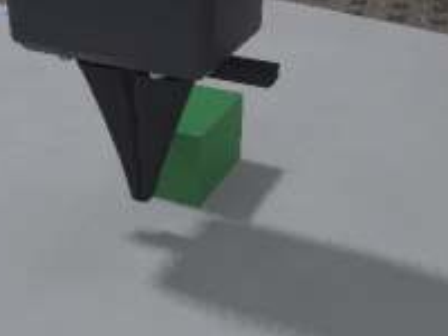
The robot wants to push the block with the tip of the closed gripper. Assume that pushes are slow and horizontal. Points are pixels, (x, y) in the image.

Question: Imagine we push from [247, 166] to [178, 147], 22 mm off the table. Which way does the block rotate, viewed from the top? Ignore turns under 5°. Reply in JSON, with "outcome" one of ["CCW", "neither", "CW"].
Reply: {"outcome": "CW"}

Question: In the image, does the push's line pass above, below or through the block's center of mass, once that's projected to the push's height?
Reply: Below it

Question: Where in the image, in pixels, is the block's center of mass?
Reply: [194, 143]
